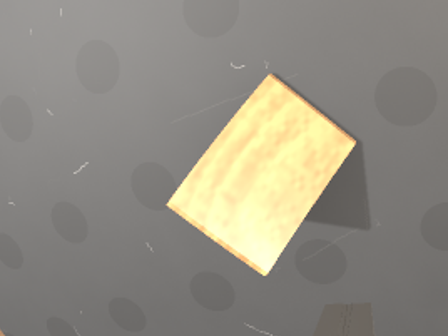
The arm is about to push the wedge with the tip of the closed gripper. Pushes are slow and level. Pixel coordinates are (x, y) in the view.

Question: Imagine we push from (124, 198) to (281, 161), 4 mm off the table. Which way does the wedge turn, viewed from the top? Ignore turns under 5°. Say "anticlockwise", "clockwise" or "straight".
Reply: clockwise
